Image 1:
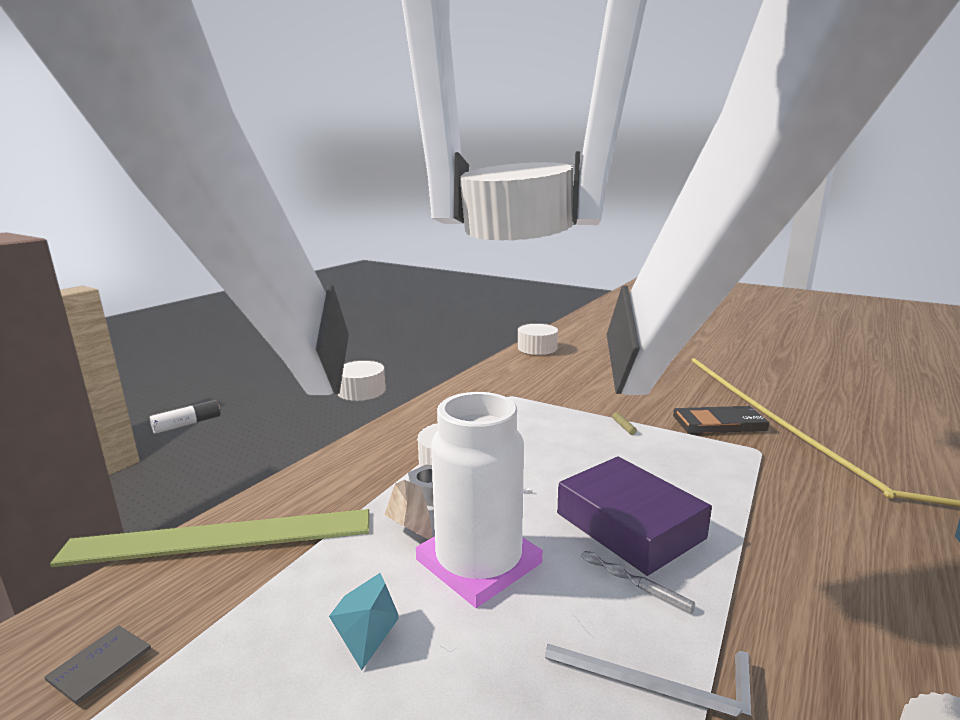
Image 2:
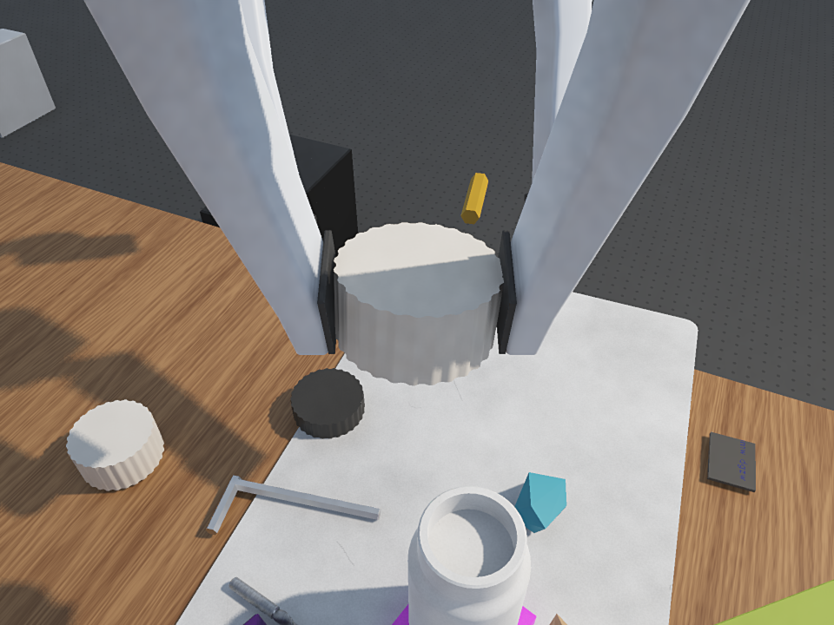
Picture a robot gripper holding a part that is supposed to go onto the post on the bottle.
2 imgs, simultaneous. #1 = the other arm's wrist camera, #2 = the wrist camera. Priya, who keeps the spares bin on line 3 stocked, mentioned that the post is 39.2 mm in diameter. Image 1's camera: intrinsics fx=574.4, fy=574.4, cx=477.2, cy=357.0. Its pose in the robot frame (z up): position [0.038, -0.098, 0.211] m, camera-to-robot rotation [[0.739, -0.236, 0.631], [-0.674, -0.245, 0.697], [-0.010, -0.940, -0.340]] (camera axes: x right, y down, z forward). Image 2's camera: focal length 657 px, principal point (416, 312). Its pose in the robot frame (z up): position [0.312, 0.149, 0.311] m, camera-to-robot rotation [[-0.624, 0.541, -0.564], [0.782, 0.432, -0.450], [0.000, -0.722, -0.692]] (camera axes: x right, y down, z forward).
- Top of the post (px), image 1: (477, 407)
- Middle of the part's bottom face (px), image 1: (518, 226)
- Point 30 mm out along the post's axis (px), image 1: (476, 349)
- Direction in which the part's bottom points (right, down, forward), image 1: [0.09, 0.90, 0.43]
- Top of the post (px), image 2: (472, 533)
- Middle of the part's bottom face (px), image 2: (414, 330)
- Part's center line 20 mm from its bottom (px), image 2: (419, 271)
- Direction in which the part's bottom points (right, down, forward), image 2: [-0.06, 0.79, 0.61]
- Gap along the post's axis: 89 mm
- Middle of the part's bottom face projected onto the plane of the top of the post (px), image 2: (415, 497)
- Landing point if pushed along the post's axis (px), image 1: (516, 422)
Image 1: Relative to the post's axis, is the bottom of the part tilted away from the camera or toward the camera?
Away
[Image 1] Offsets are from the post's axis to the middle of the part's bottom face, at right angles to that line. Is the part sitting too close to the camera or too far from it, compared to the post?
Too close
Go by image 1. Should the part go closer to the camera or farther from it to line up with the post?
Farther
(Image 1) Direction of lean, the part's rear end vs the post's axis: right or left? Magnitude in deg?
Left, 4.2°
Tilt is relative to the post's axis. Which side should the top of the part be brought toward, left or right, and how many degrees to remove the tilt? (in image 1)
Right, 4.2°
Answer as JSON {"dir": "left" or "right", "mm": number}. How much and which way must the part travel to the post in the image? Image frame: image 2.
{"dir": "right", "mm": 21}
